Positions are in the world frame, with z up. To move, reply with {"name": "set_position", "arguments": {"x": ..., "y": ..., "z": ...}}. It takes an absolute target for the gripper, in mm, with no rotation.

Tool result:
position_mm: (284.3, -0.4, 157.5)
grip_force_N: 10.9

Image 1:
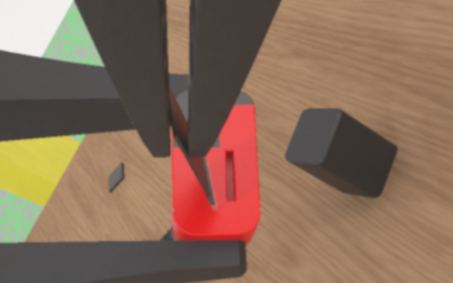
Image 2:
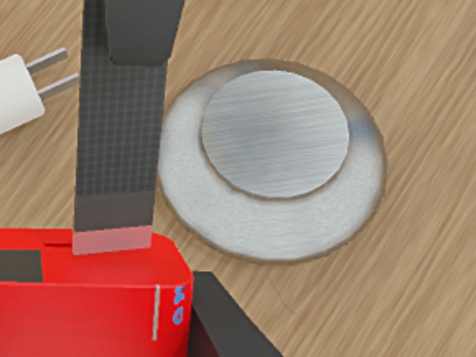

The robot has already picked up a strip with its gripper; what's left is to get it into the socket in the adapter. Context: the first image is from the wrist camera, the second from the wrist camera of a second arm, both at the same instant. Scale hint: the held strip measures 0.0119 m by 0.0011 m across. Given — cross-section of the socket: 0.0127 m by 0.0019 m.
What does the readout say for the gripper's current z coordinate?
157.5
